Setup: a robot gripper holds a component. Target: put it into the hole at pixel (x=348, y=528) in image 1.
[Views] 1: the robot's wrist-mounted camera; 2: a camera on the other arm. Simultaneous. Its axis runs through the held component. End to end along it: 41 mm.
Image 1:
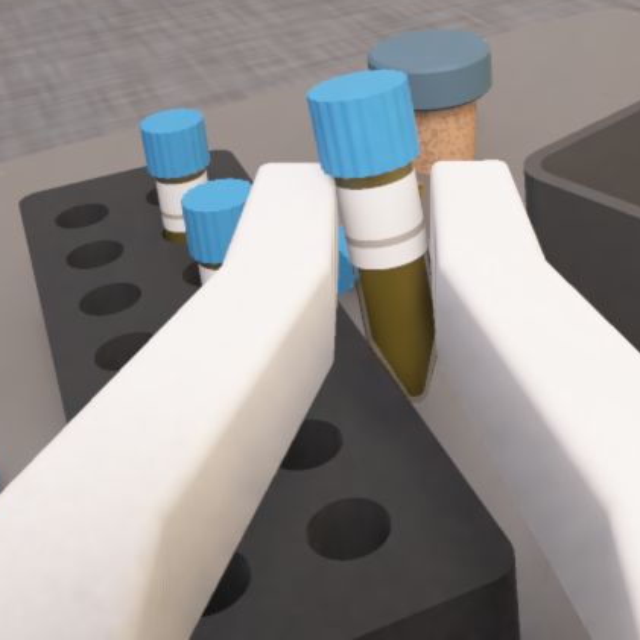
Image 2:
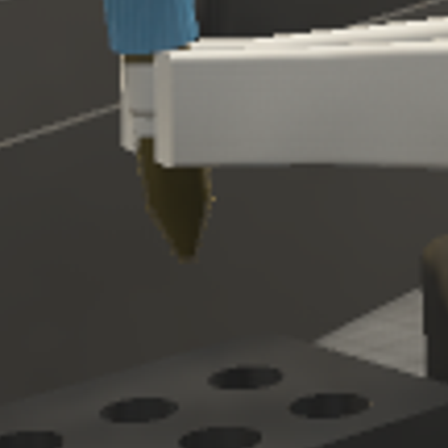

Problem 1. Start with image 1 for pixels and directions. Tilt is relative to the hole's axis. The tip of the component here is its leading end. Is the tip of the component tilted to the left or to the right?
The tip is tilted to the right.

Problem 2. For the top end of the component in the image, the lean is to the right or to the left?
left

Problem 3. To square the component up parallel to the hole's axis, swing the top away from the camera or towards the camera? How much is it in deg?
Towards, 6°

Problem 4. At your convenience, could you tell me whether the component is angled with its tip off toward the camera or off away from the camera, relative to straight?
Toward

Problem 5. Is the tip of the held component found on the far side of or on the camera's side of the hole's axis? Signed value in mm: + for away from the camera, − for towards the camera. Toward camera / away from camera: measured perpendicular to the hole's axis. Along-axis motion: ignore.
+3.7

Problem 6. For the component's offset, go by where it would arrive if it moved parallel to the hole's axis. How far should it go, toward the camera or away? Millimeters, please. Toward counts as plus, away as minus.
+3.7 mm

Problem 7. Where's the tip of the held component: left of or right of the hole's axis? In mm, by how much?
Right, 10.2 mm

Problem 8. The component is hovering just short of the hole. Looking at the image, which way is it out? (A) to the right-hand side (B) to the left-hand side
A
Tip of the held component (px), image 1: [417, 397]
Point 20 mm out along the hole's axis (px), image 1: [331, 392]
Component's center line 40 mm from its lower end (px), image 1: [357, 89]
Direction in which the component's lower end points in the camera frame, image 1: [0.17, 0.95, 0.25]
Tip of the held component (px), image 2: [188, 261]
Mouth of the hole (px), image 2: [246, 378]
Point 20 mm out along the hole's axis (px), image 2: [235, 235]
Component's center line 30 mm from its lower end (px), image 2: [155, 52]
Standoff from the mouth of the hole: 14.8 mm
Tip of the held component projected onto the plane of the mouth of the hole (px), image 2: [196, 363]
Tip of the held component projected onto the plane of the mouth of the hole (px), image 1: [427, 495]
